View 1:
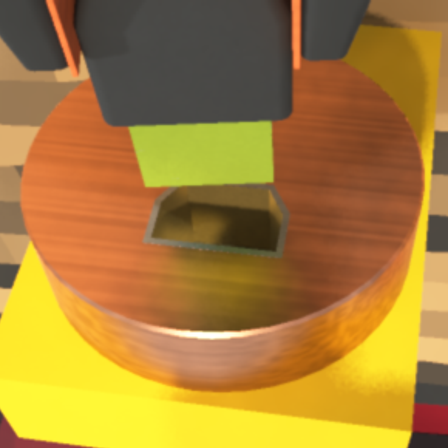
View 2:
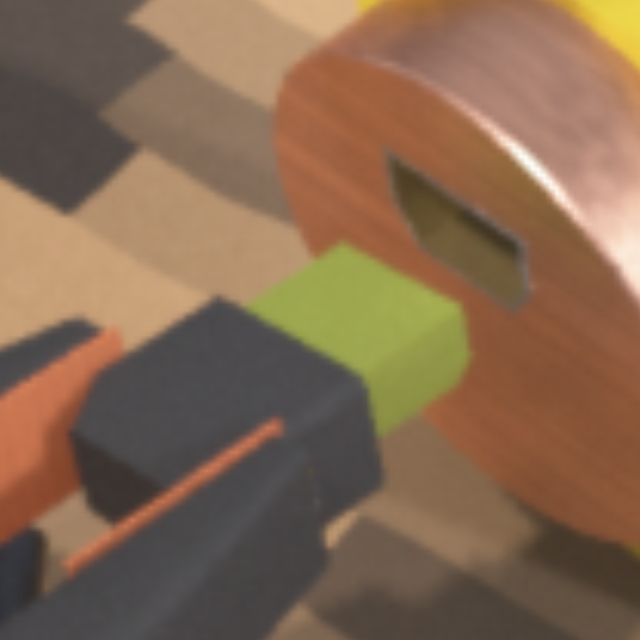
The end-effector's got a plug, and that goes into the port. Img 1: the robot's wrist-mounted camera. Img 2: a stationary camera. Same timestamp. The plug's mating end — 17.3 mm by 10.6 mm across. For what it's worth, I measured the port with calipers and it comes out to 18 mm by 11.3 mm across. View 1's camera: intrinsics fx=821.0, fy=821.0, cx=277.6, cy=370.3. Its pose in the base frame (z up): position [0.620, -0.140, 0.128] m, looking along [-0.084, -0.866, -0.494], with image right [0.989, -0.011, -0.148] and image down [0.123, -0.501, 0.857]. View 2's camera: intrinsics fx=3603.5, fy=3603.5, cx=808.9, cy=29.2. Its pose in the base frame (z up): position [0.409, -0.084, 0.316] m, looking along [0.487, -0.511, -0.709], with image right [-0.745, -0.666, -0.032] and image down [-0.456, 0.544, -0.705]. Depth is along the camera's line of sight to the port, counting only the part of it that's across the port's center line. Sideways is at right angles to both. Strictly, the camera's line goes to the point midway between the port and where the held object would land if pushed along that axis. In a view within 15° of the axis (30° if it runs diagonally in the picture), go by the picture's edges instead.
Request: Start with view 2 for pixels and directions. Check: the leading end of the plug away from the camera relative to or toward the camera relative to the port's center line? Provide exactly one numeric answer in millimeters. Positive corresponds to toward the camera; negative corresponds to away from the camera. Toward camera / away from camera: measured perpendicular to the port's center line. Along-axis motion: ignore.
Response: -1.9

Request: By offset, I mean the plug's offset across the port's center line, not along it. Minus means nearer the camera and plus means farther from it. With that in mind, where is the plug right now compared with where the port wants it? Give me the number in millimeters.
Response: +1.9 mm

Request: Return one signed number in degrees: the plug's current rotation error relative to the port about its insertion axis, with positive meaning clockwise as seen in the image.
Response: -10

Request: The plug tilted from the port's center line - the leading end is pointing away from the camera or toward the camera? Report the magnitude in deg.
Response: 6° away

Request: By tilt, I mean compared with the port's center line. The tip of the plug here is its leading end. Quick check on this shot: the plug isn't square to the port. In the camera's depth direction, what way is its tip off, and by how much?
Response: Away from the camera, 6°

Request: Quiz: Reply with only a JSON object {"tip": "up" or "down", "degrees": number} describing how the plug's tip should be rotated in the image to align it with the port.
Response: {"tip": "up", "degrees": 5}
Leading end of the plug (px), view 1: (209, 153)
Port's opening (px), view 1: (220, 214)
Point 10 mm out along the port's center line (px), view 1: (214, 164)
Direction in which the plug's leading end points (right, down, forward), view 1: [0.02, 0.39, 0.92]
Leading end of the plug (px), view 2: (410, 316)
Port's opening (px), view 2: (458, 236)
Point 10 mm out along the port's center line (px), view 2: (385, 295)
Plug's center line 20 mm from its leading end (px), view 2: (254, 420)
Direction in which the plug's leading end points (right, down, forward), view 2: [0.67, -0.45, 0.59]
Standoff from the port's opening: 8.5 mm
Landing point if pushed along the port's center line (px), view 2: (472, 266)
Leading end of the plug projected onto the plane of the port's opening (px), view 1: (214, 196)

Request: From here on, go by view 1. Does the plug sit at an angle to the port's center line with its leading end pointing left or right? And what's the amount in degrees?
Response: 1° right
